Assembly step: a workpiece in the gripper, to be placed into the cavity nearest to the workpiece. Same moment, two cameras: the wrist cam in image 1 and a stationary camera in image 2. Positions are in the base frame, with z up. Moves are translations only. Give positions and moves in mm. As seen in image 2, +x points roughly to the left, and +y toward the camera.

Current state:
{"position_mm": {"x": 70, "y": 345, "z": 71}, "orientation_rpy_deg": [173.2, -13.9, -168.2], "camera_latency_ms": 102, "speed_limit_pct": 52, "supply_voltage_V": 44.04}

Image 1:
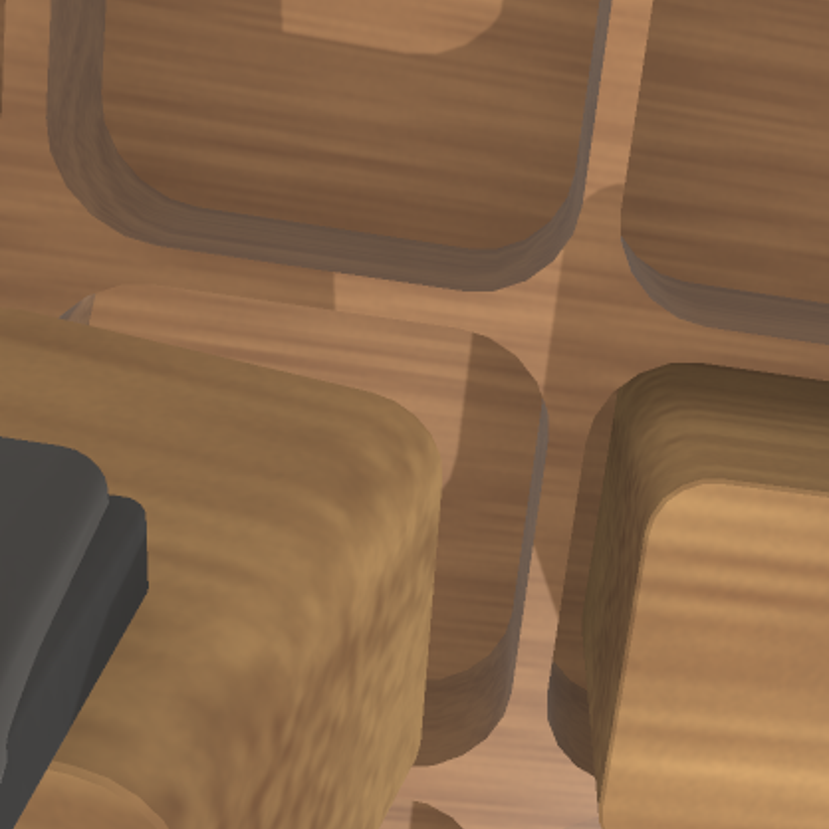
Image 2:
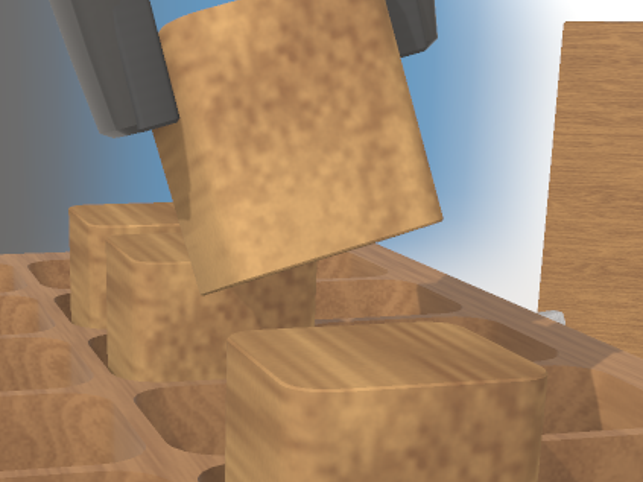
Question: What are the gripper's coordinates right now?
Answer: {"x": 70, "y": 345, "z": 71}

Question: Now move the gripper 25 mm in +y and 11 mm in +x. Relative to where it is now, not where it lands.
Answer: {"x": 11, "y": 25, "z": 0}

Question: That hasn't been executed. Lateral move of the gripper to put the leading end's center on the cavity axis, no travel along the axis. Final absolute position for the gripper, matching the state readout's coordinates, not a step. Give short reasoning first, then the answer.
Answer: Now at {"x": 70, "y": 345, "z": 71}
Move by {"x": 6, "y": 5, "z": 0}
x: 70 + 6 = 76
y: 345 + 5 = 350
z: 71 + 0 = 71
Final answer: {"x": 76, "y": 350, "z": 71}
